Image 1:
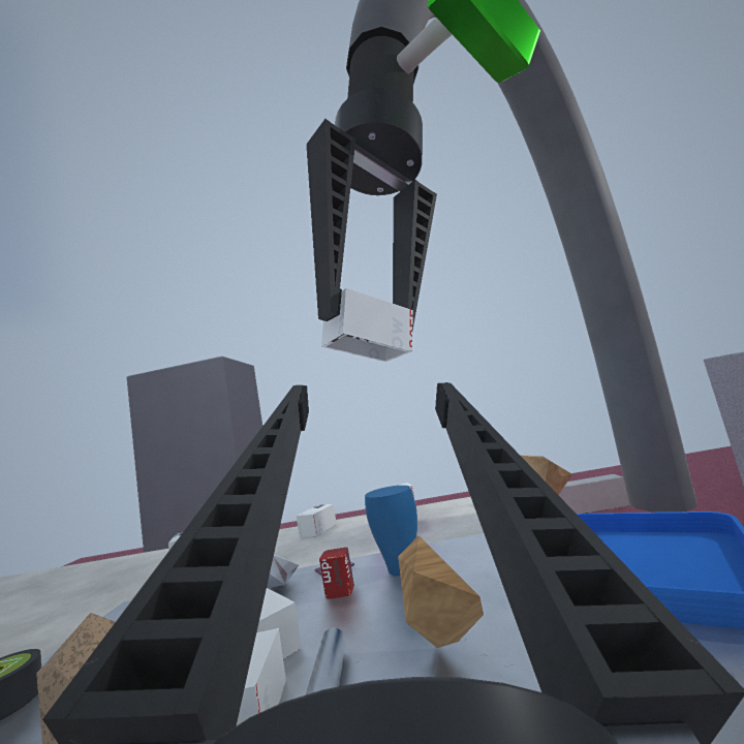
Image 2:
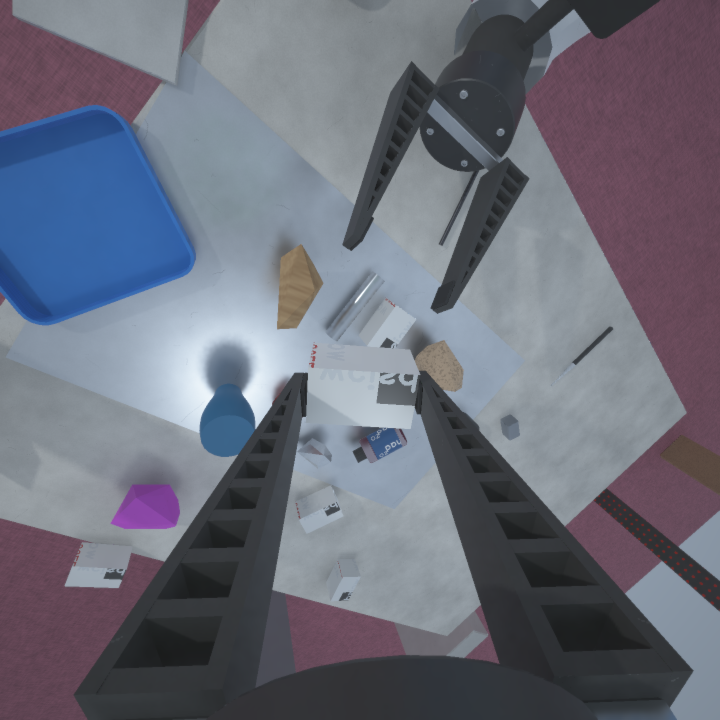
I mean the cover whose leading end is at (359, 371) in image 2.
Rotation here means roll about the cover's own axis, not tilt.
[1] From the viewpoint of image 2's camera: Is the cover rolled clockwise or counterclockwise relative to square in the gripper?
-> Clockwise
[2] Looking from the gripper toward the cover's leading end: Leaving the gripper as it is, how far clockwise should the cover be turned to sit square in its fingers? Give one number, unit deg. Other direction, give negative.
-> -5.4
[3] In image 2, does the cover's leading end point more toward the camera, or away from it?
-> Away
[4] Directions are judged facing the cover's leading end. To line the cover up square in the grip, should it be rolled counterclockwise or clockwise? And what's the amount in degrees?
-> 5.4 deg clockwise
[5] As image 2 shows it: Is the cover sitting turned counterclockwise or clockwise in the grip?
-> Clockwise
